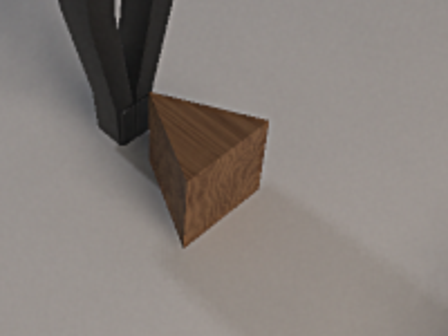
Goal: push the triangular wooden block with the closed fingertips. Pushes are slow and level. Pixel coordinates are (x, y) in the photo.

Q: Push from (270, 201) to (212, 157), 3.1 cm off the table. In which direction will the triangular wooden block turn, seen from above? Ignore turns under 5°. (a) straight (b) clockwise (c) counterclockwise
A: a
